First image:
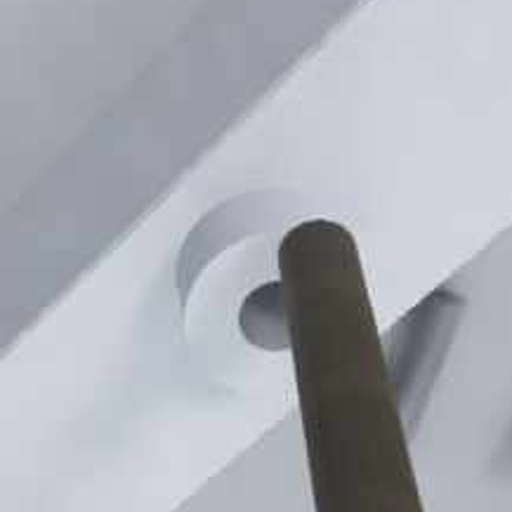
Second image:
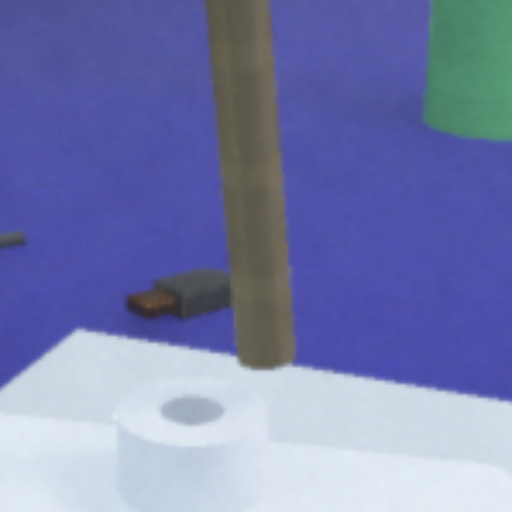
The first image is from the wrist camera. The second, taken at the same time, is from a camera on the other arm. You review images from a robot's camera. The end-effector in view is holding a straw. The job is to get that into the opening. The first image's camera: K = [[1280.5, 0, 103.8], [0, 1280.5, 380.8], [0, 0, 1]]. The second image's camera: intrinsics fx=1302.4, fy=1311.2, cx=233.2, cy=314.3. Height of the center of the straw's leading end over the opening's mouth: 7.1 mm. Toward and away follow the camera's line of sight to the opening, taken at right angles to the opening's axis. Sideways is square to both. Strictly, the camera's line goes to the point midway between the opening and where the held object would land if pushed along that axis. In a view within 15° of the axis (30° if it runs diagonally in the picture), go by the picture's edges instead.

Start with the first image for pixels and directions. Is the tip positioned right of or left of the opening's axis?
right
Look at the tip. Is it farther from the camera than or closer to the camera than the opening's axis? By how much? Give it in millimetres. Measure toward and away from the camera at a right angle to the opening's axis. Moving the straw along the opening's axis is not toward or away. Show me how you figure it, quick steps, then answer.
The first image: tip at (317, 254), opening at (278, 316)
The second image: tip at (266, 358), opening at (192, 410)
Let g be the gap along the axis, d the offset away from the first image's camera, and s the offset to the right in the first image
s ≈ 6.7 mm
In the first image it looks -5.5 mm out along the axis: 0.5 g + 0.87 d - 0.04 s = -5.5
In the second image it looks 8.1 mm out along the axis: 0.9 g - 0.35 d - 0.27 s = 8.1
Solving: g = 7.1 mm, d = -10.1 mm
Answer: closer, 10.1 mm
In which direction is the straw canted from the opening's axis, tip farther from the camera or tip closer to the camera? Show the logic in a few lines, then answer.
If it were straight, the straw would be seen about 28° from end-on
It's seen about 31° from end-on
Its back end leans 31 - 28 = 3° farther from the camera, so its tip points closer to the camera
Answer: closer
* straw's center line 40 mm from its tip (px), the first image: (362, 480)
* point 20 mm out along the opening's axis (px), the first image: (304, 401)
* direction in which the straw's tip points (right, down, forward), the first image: [0.03, -0.59, 0.81]
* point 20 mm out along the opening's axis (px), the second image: (193, 288)
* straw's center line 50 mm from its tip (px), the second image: (239, 33)
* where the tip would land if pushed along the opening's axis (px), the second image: (265, 399)
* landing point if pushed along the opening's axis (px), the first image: (307, 228)
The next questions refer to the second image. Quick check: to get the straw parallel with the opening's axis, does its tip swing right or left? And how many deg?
left, 6°
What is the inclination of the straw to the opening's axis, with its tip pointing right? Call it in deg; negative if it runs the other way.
6
